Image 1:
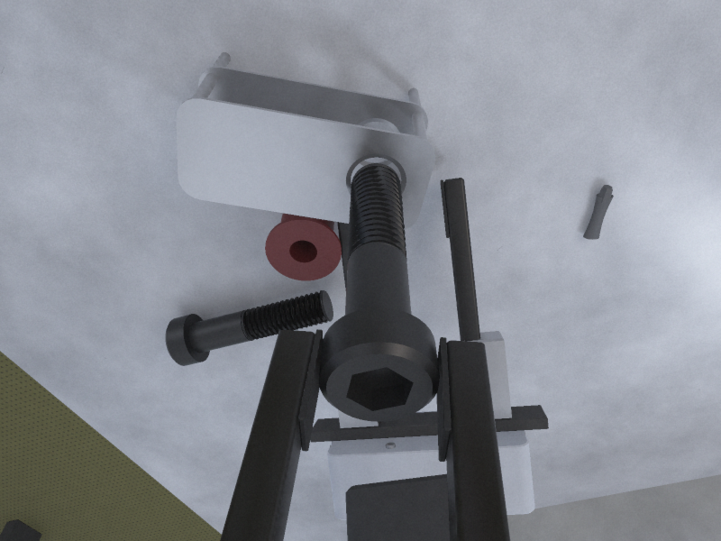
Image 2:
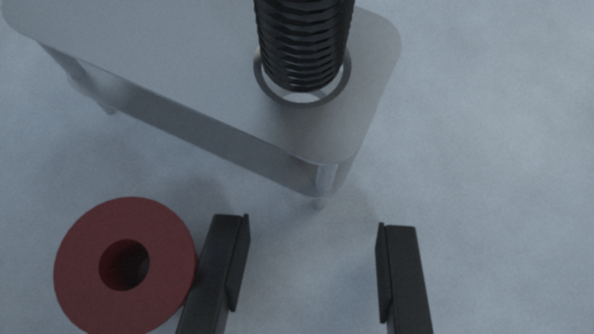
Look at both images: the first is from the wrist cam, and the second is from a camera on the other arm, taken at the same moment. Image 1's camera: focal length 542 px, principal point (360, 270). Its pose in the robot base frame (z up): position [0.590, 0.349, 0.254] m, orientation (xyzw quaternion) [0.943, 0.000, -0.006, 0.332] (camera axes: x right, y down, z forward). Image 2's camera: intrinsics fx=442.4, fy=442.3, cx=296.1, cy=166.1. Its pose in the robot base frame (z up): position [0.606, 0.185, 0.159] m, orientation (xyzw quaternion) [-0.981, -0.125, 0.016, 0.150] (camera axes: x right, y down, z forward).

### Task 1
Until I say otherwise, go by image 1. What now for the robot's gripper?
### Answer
It's lined up and straight, so push it straight in.
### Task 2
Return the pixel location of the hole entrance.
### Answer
(376, 181)
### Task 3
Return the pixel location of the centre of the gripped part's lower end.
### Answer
(375, 184)
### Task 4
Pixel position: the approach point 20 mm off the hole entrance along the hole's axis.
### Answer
(376, 208)
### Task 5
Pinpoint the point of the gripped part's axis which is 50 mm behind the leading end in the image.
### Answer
(377, 262)
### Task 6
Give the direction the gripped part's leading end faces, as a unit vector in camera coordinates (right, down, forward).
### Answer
[0.01, -0.63, 0.77]
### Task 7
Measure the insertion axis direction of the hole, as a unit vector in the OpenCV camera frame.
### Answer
[0.01, -0.63, 0.78]
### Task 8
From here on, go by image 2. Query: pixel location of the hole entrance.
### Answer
(302, 63)
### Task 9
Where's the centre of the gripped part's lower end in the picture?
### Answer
(302, 58)
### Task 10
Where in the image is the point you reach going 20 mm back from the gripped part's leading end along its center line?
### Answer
(303, 5)
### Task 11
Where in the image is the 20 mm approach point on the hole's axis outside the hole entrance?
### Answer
(304, 12)
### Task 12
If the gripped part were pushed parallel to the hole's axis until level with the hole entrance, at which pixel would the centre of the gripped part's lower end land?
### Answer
(302, 63)
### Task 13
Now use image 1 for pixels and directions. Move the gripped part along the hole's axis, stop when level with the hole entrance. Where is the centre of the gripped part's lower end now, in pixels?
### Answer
(375, 181)
